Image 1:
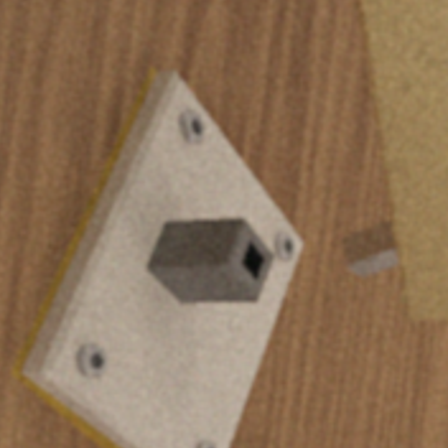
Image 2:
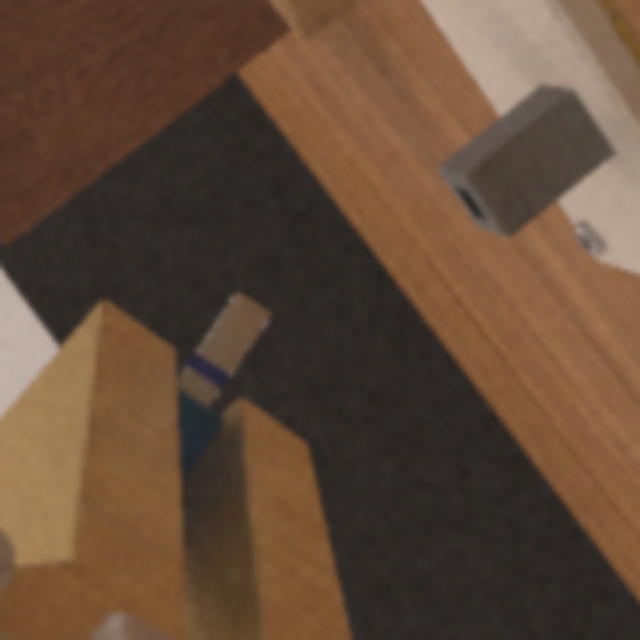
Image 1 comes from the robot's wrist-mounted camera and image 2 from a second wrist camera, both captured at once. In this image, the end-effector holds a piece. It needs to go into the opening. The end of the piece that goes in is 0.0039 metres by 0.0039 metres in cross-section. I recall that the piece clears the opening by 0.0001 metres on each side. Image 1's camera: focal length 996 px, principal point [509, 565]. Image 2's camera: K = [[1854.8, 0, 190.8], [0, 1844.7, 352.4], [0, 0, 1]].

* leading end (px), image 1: [352, 257]
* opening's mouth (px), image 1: [253, 260]
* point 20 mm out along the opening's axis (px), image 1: [374, 257]
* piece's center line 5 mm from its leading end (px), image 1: [388, 244]
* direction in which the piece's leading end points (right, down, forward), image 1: [-0.91, 0.20, 0.37]
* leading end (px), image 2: [253, 304]
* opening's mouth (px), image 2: [471, 203]
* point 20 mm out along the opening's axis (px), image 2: [322, 322]
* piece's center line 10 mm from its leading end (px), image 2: [195, 389]
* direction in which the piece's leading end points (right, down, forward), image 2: [0.56, -0.82, 0.08]
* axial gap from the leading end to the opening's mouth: 25.8 mm
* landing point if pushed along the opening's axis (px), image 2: [460, 140]
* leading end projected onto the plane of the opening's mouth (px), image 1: [182, 262]

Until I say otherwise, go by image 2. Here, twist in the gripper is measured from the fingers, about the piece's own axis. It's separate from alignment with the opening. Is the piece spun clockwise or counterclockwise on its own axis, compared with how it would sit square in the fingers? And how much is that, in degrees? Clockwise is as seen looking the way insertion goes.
Can't tell exactly from this view: somewhere between 4 degrees clockwise and 27 degrees counterclockwise. I'd look again from closer, or from another side.

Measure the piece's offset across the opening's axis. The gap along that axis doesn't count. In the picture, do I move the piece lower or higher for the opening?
Move it lower in the picture.

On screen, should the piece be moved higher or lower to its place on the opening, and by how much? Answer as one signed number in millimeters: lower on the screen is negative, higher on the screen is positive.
-5.7 mm

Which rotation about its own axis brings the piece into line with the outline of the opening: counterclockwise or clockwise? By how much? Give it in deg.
Hard to tell from this view: probably between 42 degrees clockwise and 11 degrees clockwise. A closer look or another angle would help.

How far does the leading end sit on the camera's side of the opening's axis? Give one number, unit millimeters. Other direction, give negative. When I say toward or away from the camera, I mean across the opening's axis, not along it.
14.0

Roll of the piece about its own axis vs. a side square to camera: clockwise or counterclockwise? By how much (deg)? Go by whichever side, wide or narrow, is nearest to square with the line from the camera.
Can't tell exactly from this view: probably between 22 degrees clockwise and 18 degrees counterclockwise. A closer look or another angle would help.

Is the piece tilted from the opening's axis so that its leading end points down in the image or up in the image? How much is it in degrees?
up, 17 degrees

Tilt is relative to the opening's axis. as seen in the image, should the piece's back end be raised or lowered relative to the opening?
it should be raised.

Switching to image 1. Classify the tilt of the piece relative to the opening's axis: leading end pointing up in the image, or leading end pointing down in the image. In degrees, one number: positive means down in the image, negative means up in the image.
16

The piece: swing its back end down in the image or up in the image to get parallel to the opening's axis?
down
